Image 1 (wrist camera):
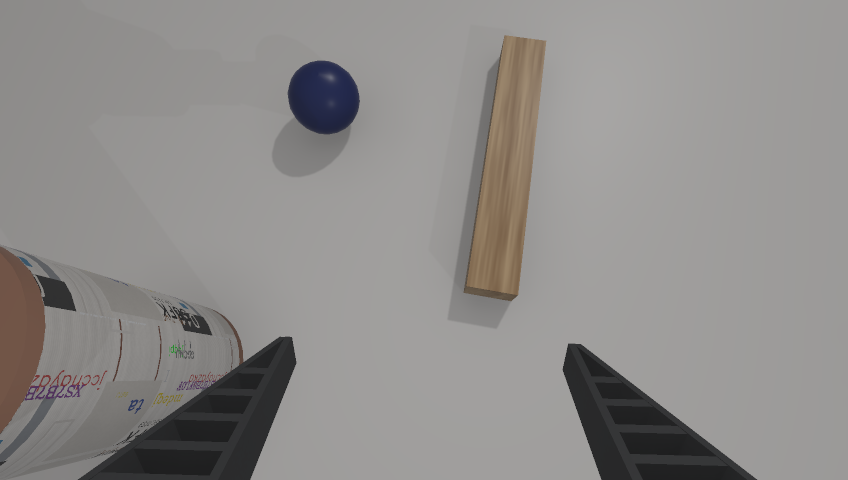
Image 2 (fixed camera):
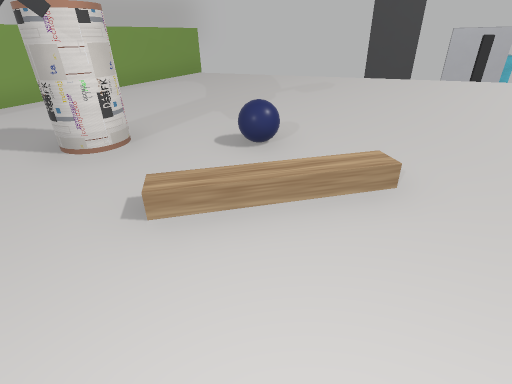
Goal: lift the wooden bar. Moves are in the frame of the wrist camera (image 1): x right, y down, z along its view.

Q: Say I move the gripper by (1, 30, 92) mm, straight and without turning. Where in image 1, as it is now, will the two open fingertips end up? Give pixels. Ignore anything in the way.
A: (355, 361) and (502, 364)

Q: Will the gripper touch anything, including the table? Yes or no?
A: No

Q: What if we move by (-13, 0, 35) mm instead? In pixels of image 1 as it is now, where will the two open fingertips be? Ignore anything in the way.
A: (288, 323) and (493, 328)

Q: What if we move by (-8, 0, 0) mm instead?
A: (264, 350) and (535, 356)

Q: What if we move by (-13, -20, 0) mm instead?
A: (247, 274) and (517, 280)

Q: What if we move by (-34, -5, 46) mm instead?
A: (244, 304) and (432, 309)

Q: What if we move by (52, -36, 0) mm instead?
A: (487, 214) and (761, 219)

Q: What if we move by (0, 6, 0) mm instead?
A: (294, 372) and (565, 379)

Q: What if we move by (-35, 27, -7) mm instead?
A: (142, 467) and (431, 476)

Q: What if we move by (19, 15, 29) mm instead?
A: (376, 370) and (591, 376)
